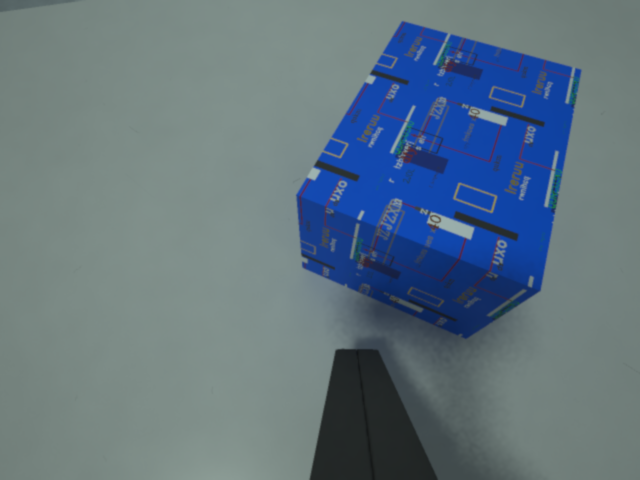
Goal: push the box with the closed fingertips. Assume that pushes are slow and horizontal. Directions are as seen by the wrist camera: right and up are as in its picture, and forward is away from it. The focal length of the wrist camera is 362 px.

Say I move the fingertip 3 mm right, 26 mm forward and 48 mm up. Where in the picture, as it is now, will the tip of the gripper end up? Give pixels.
(357, 218)

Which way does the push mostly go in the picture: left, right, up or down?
up

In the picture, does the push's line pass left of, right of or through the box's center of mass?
Left of it

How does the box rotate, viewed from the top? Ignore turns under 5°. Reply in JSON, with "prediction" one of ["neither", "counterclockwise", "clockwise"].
{"prediction": "clockwise"}

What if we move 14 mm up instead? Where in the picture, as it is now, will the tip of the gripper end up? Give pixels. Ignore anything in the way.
(355, 316)

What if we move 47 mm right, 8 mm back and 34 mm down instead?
(506, 472)

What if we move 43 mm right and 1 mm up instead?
(485, 355)

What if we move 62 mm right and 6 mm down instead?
(541, 375)
